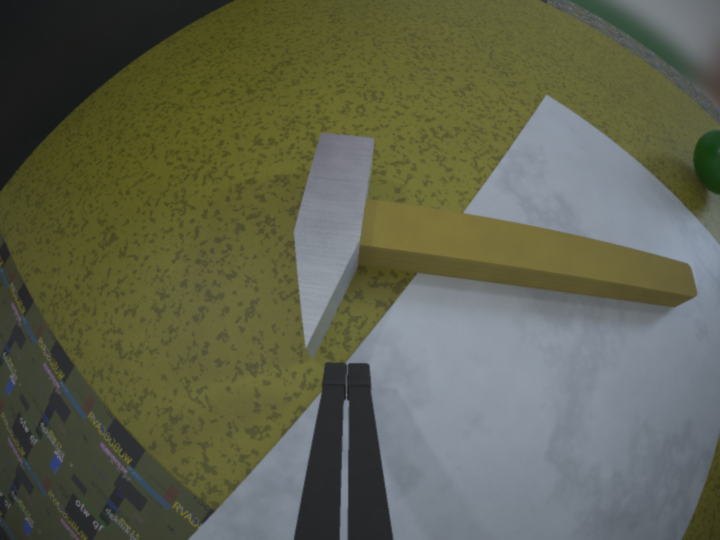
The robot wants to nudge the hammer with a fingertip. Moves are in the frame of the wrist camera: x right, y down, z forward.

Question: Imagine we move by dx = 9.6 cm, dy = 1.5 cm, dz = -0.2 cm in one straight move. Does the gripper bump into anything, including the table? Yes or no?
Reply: No
